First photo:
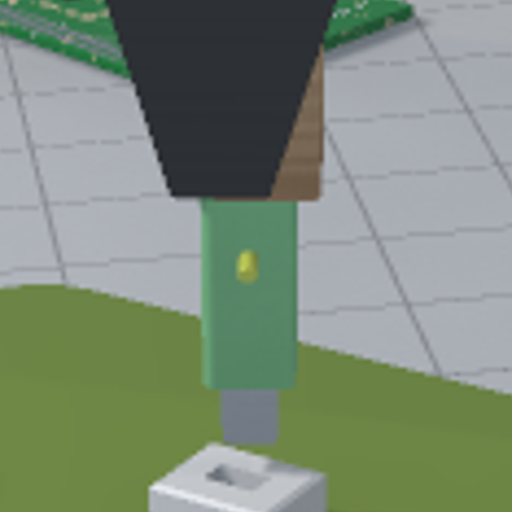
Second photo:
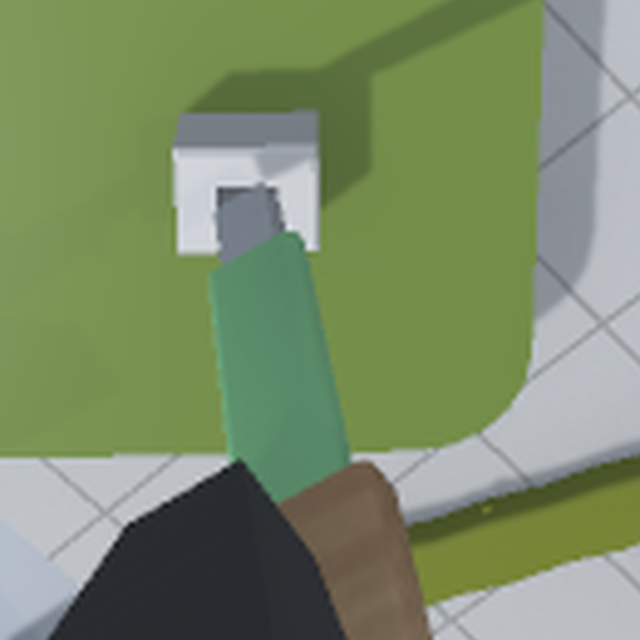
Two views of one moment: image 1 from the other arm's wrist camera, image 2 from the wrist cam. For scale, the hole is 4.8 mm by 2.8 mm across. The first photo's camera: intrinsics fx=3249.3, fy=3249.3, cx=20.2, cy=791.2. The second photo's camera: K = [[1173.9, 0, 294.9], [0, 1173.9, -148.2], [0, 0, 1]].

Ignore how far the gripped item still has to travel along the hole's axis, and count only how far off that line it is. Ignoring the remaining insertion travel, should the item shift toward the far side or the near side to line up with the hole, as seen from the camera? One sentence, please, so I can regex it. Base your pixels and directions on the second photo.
It should shift toward the far side.
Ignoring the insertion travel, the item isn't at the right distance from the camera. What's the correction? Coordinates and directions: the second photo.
Move it farther from the camera.
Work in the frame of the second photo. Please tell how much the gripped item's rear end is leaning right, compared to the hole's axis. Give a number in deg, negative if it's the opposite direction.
10
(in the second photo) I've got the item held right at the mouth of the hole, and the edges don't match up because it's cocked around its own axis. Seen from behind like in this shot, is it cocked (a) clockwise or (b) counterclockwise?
b
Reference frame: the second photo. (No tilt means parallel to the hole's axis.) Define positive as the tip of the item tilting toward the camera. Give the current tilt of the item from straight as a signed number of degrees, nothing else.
11
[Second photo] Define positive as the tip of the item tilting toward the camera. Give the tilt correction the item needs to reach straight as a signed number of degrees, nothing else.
-11
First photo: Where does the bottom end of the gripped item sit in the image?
(249, 435)
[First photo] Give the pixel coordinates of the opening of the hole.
(237, 477)
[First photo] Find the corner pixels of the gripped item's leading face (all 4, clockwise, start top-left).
(226, 427), (274, 427), (273, 444), (225, 443)
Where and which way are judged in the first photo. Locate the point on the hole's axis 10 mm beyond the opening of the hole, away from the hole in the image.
(234, 366)
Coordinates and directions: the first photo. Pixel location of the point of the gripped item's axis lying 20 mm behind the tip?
(249, 239)
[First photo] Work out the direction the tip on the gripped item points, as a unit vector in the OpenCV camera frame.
[0.05, 0.67, 0.74]
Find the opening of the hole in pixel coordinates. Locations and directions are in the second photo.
(247, 202)
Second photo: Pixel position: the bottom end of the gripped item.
(246, 202)
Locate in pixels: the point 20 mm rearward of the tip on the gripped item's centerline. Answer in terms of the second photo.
(285, 438)
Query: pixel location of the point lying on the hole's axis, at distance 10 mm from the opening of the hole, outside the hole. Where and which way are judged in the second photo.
(241, 280)
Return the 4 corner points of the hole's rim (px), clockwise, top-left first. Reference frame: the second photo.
(215, 187), (278, 186), (278, 217), (216, 219)
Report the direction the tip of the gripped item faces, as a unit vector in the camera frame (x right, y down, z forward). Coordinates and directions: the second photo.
[-0.15, -0.43, 0.89]
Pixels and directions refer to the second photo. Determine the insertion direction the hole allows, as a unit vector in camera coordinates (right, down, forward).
[0.00, -0.25, 0.97]
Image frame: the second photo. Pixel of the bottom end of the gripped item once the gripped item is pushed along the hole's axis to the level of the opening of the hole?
(248, 181)
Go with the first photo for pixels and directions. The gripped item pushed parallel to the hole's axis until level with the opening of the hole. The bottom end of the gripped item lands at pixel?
(250, 469)
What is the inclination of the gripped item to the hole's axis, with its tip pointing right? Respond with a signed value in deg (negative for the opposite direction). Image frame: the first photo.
-1
